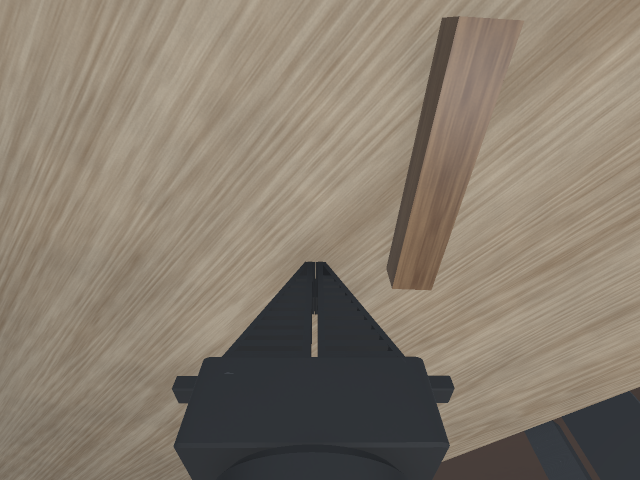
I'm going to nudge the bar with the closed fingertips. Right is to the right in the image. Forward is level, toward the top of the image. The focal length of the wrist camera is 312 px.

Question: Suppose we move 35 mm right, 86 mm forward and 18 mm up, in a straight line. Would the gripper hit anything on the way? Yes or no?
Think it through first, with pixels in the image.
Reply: Path of the gripper's tip: (315, 270) to (404, 125)
Height above the table: 8 mm to 26 mm
Nothing is in the way.
Answer: No
